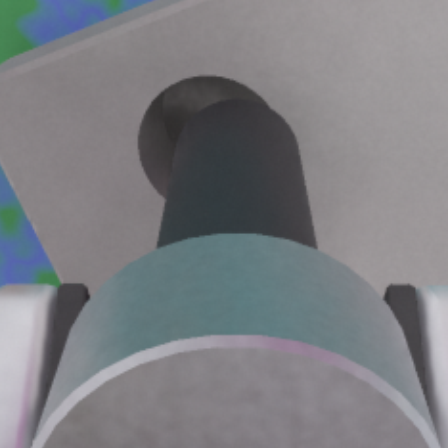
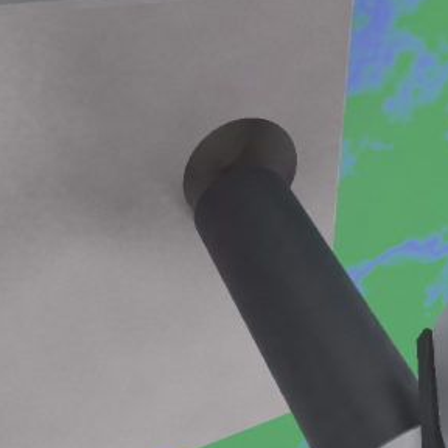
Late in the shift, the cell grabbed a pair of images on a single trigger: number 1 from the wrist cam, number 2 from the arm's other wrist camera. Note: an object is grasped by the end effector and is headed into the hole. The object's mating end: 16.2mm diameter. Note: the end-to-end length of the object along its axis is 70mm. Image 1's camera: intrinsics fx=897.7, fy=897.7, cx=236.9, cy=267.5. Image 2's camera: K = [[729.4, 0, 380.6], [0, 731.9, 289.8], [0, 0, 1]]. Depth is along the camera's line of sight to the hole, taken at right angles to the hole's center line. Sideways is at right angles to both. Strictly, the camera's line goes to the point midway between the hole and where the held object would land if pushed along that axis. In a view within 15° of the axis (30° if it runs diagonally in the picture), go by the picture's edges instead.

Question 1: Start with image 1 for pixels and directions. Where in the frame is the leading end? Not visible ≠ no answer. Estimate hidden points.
(237, 155)
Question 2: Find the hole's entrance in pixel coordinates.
(210, 149)
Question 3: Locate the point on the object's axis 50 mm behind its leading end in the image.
(236, 357)
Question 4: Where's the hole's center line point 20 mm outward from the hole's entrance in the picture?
(184, 203)
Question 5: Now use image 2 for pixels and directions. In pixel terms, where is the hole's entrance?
(242, 174)
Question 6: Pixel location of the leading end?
(238, 200)
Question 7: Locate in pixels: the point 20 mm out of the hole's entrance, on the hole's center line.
(300, 242)
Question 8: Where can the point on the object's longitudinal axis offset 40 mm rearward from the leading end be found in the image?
(349, 388)
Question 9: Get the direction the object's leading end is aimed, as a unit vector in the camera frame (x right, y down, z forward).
[-0.47, -0.68, 0.56]
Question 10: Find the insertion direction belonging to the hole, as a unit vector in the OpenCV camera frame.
[-0.53, -0.59, 0.61]
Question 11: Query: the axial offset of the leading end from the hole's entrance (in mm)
1.8 mm
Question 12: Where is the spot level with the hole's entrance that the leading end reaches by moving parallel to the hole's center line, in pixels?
(234, 195)
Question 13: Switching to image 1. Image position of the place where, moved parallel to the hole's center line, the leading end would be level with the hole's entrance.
(238, 150)
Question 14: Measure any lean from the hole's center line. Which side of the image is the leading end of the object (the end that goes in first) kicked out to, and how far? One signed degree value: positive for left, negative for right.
6.7°
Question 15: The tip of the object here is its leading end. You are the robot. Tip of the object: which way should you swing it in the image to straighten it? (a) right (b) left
a
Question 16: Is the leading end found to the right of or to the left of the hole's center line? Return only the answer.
right
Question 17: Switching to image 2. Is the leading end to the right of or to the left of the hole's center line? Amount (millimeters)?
left, 3.1 mm
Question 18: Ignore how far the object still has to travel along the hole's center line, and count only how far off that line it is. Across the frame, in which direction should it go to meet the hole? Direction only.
right
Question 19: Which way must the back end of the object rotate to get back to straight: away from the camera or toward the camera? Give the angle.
Toward the camera, 3.7°
